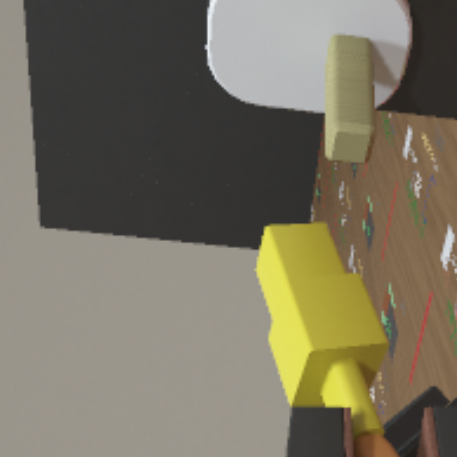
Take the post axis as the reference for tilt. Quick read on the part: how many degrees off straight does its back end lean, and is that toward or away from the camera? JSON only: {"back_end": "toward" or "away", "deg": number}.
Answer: {"back_end": "away", "deg": 4}
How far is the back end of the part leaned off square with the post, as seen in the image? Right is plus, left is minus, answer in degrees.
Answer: 17°
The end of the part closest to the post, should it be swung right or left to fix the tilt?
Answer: It should be swung right.
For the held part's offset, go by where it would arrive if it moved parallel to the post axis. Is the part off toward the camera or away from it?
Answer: away
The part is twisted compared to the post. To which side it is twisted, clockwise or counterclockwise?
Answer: Clockwise
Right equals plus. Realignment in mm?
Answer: 11.5 mm
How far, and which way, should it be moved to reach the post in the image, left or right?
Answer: 11.5 mm right
